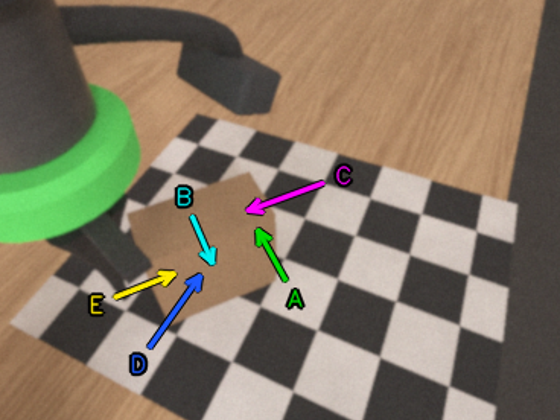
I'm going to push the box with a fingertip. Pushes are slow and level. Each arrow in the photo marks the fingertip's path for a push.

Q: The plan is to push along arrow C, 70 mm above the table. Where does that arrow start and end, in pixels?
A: From [322, 183] to [248, 210]

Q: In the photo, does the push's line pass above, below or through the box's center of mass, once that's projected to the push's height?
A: Through it

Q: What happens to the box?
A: It slides along with almost no turn.
